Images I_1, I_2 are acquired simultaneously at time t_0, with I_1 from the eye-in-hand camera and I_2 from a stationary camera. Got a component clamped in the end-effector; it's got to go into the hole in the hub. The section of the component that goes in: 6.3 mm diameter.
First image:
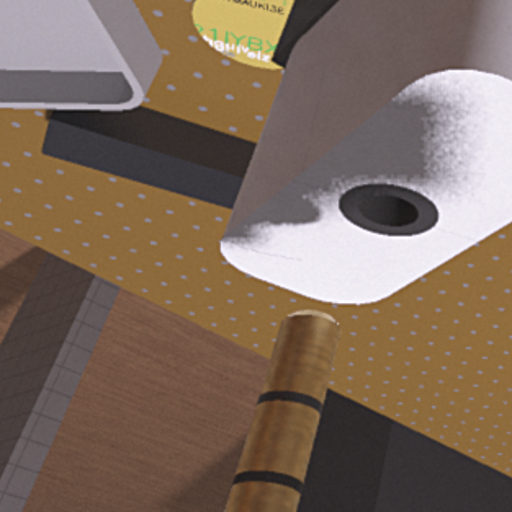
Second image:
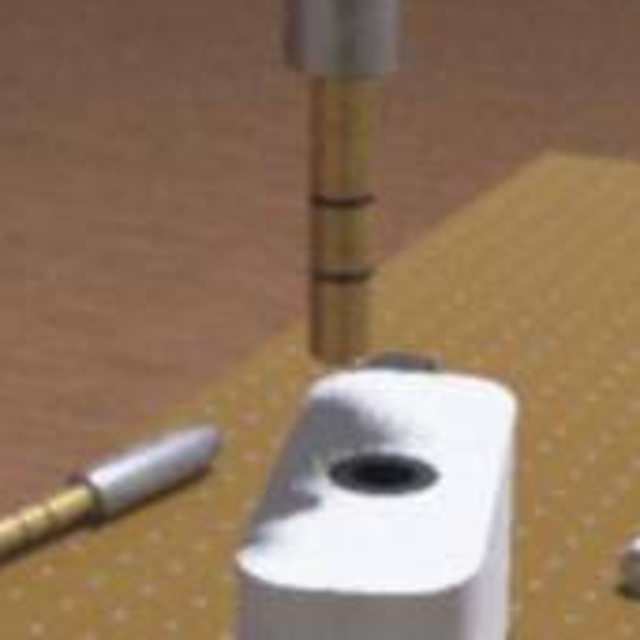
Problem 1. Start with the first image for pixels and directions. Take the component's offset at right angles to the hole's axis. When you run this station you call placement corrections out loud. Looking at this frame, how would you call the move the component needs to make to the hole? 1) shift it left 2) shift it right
2
